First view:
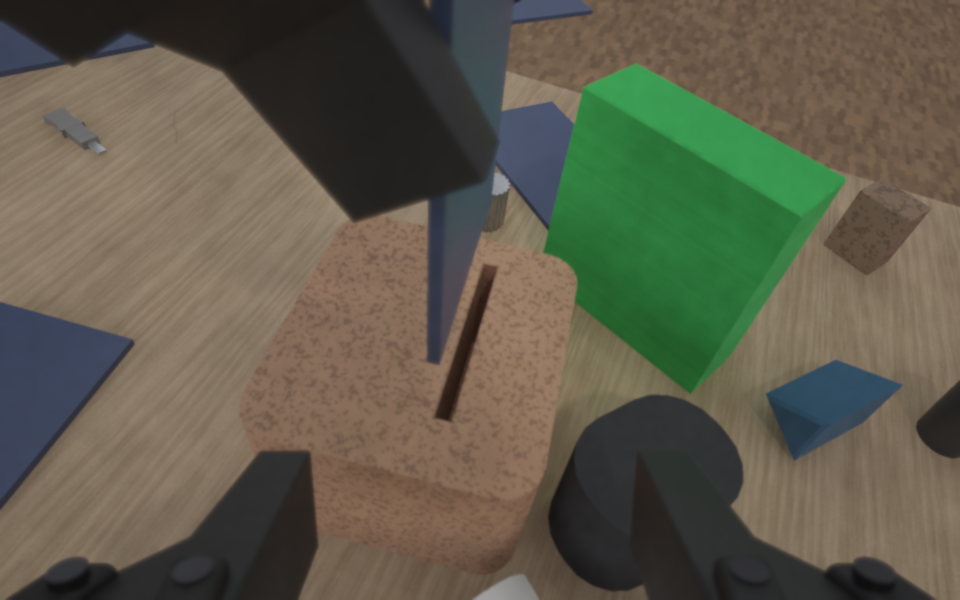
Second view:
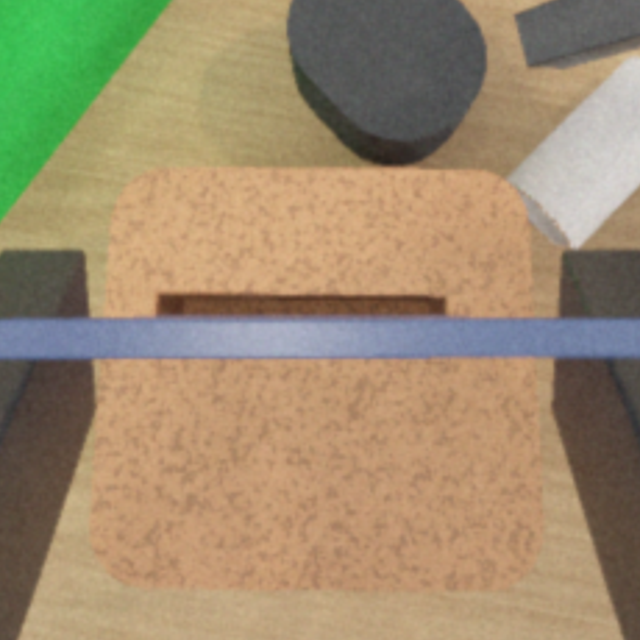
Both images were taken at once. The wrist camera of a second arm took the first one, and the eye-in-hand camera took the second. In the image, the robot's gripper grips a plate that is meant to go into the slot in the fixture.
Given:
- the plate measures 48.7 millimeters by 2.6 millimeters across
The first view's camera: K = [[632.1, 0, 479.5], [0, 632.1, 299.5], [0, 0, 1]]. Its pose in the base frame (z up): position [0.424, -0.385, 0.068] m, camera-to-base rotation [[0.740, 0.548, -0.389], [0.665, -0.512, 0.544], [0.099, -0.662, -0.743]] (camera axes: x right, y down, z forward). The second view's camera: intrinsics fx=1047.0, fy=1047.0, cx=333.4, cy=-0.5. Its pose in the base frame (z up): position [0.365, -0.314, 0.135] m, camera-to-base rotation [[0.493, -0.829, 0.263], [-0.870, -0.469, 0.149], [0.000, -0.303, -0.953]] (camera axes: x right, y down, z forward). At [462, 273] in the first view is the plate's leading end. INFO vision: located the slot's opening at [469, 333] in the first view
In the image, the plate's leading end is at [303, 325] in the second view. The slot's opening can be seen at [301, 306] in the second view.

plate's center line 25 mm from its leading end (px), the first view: [469, 186]
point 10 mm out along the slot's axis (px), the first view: [473, 306]
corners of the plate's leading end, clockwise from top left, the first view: [481, 199], [491, 201], [439, 366], [426, 363]
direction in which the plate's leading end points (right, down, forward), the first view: [-0.07, 0.62, 0.78]
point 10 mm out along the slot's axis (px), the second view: [299, 305]
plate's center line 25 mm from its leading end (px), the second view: [310, 327]
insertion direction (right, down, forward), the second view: [0.00, 0.30, 0.95]
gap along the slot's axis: 0.0209 m
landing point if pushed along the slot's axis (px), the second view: [307, 326]
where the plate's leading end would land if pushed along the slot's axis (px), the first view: [455, 333]

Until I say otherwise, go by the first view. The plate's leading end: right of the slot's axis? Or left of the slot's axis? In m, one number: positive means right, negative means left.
-0.0033

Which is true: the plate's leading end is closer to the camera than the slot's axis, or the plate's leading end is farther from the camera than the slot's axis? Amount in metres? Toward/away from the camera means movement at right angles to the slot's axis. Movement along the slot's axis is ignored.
0.0005 m closer

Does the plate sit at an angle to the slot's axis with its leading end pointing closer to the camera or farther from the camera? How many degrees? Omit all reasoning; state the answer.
3.3° farther

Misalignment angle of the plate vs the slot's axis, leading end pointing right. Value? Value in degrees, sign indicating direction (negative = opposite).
1.4

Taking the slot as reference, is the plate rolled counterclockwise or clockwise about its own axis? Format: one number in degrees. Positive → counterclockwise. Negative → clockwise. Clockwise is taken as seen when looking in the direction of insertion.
0.5

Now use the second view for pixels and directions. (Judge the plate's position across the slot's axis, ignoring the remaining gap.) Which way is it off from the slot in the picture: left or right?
Right

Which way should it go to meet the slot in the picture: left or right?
Left
